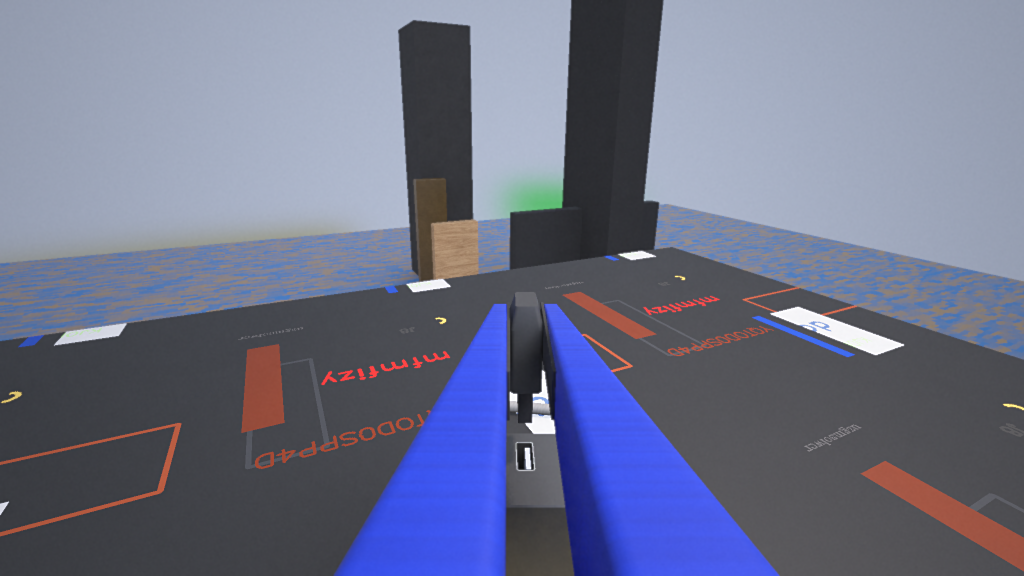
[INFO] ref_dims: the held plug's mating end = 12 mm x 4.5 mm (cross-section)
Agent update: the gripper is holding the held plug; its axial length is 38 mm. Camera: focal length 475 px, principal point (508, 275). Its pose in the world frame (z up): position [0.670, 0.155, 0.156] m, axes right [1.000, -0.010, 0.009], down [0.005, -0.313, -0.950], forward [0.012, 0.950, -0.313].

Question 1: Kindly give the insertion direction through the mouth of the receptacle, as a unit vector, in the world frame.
[0.00, 0.00, -1.00]

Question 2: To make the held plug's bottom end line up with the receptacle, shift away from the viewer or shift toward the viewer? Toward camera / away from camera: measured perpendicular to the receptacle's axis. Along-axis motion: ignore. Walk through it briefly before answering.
Bottom at (524, 412), receptacle at (525, 455)
Gap along the axis ≈ 10.3 mm
Pushed straight in, it lands at (523, 439)
Its miss has a component of 16.2 px away from the viewer
Scale that way ≈ 2.08 px/mm
Offset = 16.2 / 2.08 = 7.8 mm
Final answer: Toward

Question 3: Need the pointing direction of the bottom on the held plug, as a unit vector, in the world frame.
[0.01, -0.01, -1.00]

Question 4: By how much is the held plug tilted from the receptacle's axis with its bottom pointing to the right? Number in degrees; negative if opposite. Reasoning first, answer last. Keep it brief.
Bottom at (524, 412)
30 mm back along its center line: (525, 325)
If it were straight, that would be at (526, 325)
The difference has a component of 0.9 px to the left
At about 3.36 px/mm, that's 0.9 / 3.36 = 0.3 mm
Its upper end leans asin(0.3 / 30) = 1° that way, so its bottom points to the right
Final answer: 1

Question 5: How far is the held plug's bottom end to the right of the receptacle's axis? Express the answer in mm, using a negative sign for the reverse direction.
-0.4

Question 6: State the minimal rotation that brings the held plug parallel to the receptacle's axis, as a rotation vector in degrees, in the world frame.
[0, 1, 0]
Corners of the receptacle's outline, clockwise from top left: (516, 442), (531, 442), (534, 470), (517, 470)
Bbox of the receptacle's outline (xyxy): [516, 442, 534, 470]
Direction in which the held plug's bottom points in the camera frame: [0.00, 0.95, 0.31]
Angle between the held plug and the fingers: 90°
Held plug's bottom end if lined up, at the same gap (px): (525, 427)
